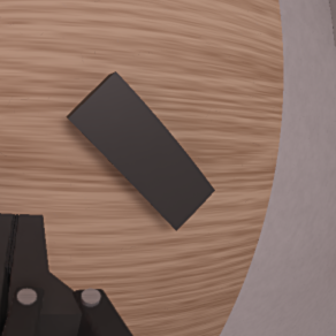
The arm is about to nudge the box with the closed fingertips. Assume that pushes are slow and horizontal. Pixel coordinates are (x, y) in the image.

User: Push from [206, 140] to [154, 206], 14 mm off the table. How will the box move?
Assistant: It slides, and turns clockwise by about 40° (seen from above).

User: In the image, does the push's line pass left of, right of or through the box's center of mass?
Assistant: Right of it
